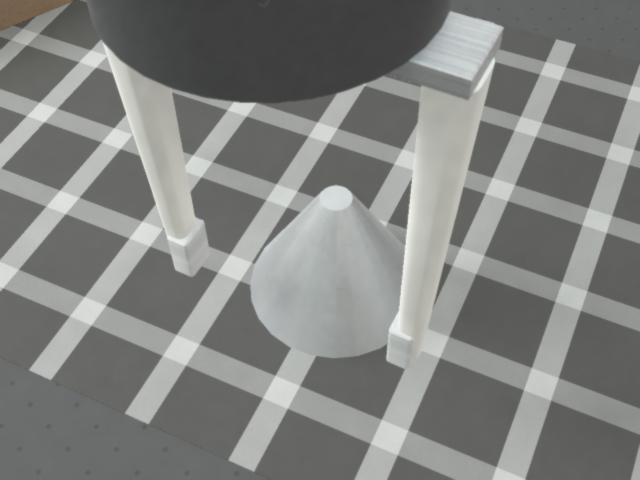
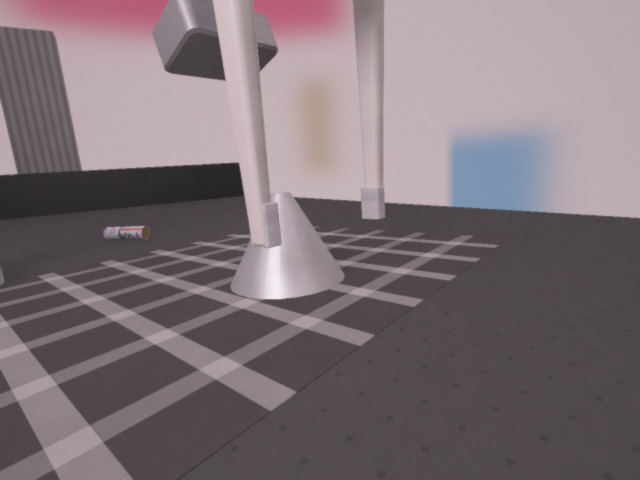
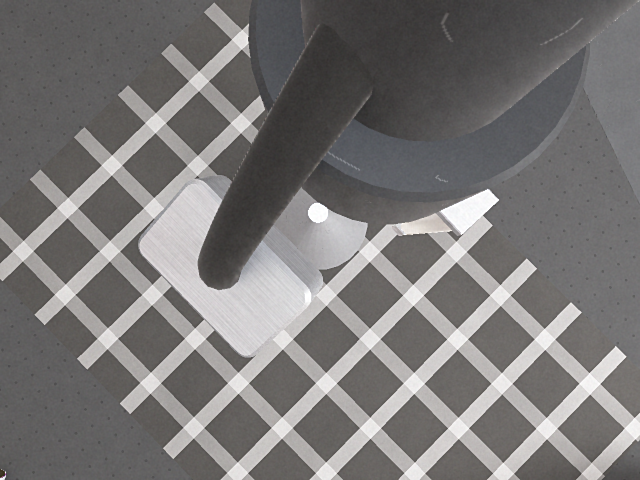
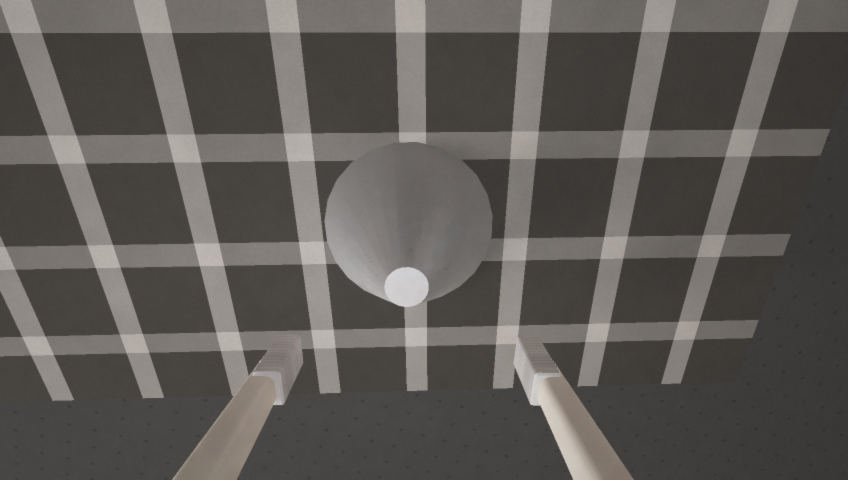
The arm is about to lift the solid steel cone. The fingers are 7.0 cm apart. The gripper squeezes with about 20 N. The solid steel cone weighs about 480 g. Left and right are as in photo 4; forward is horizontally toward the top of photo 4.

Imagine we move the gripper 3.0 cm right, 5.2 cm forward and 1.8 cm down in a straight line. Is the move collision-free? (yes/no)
no
